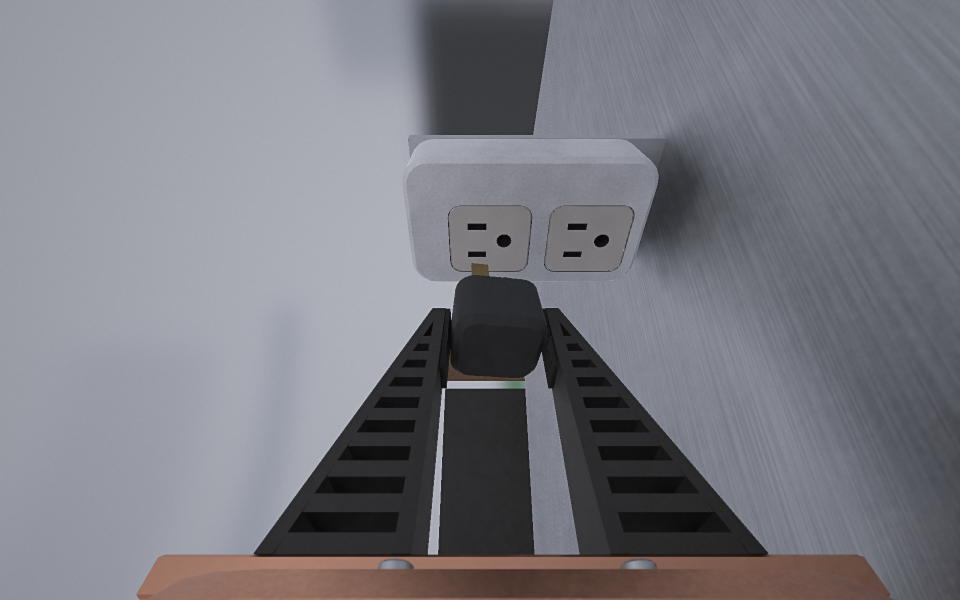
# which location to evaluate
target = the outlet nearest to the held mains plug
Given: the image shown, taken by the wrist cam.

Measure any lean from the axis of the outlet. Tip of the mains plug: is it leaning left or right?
Left.
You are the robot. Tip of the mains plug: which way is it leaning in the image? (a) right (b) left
b
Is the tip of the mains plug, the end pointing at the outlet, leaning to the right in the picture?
No
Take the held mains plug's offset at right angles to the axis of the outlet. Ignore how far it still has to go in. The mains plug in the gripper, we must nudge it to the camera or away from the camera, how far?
To the camera, 8.4 mm.
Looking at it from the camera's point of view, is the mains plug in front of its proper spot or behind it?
behind
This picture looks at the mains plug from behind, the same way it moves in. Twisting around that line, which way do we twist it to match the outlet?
Counterclockwise.
